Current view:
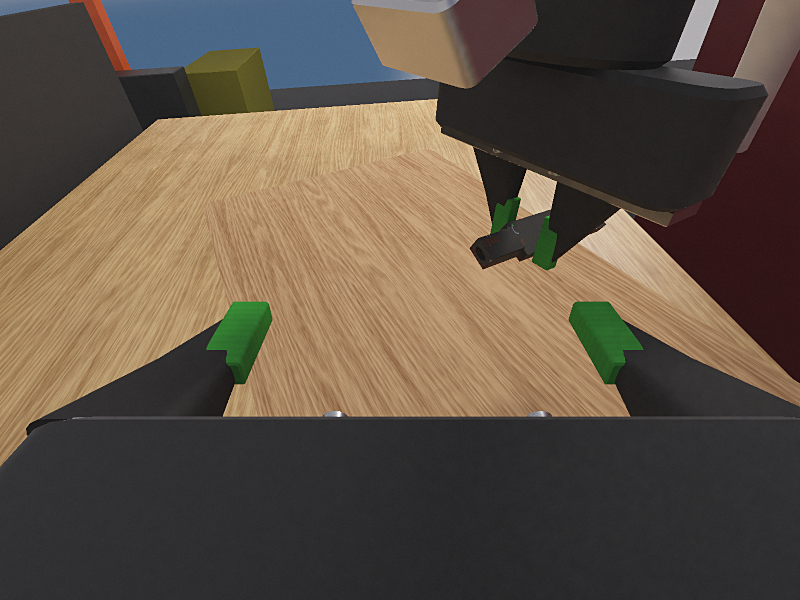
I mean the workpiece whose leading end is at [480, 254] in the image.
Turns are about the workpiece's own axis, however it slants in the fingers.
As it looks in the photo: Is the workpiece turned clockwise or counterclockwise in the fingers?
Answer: Clockwise
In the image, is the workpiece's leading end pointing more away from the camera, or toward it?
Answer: Toward
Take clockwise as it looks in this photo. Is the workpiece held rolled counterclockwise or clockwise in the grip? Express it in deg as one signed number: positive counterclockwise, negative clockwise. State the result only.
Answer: -29
